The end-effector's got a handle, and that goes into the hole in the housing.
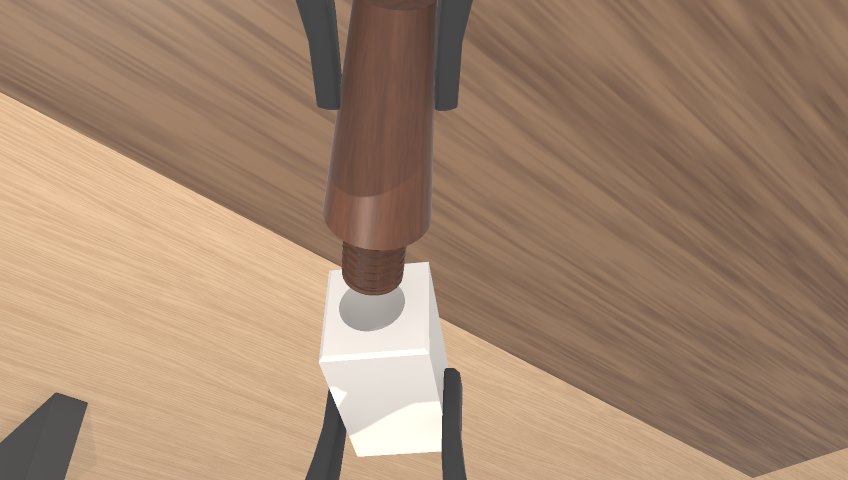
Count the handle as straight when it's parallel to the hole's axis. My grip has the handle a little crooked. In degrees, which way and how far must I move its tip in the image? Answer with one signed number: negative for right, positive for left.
-14°
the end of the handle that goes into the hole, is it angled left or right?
left
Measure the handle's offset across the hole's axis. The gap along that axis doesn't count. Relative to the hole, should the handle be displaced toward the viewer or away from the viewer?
Toward the viewer
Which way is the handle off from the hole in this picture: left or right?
right
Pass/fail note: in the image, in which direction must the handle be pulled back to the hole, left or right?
Left
